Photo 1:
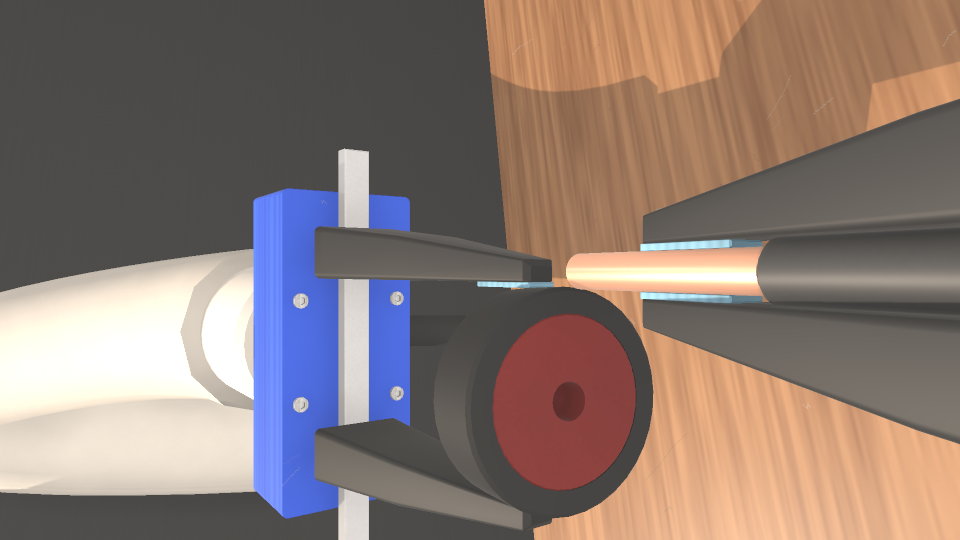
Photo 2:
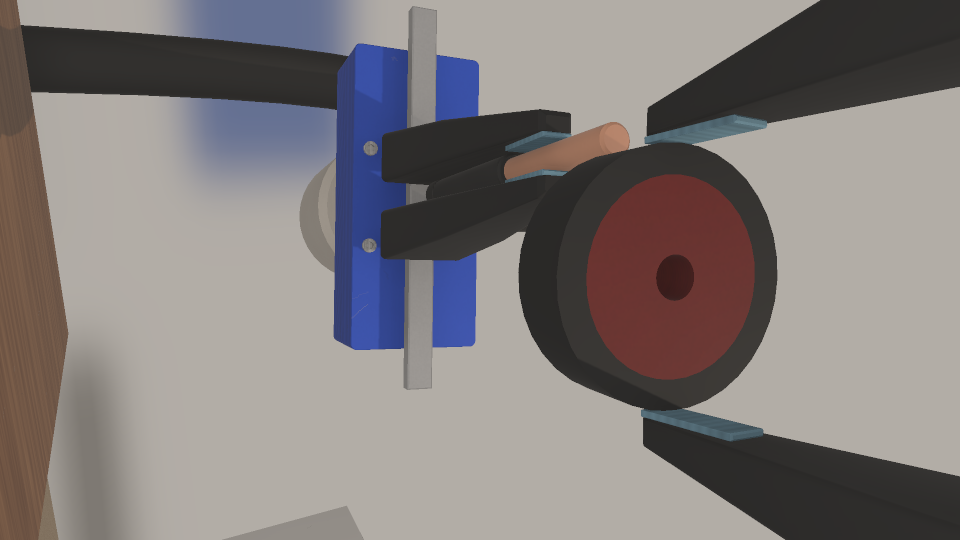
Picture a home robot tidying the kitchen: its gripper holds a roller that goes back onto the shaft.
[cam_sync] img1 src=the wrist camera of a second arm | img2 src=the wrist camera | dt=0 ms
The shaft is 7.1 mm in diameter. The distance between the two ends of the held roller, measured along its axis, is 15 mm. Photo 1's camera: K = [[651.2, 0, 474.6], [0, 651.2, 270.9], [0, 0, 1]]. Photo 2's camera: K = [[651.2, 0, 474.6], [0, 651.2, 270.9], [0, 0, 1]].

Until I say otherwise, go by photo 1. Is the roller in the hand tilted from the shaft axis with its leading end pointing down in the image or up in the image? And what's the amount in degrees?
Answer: 2° up
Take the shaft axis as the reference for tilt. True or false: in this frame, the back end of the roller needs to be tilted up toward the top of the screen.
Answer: True
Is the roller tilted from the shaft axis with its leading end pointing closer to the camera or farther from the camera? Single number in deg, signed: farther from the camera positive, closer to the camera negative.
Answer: -1
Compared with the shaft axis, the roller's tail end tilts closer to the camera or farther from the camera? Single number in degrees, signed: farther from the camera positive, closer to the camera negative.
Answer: 1
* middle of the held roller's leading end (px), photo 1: [569, 401]
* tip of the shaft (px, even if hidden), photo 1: [578, 271]
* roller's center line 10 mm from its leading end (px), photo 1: [541, 395]
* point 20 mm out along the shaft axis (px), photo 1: [523, 271]
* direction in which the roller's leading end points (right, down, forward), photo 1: [0.47, -0.04, -0.88]
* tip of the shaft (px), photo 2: [616, 139]
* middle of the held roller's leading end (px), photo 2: [624, 273]
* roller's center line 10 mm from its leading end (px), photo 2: [657, 276]
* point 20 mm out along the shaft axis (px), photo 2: [687, 116]
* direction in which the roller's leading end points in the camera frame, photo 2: [-0.37, -0.04, 0.93]
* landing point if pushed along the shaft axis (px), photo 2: [620, 273]
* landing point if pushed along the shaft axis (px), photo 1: [573, 402]
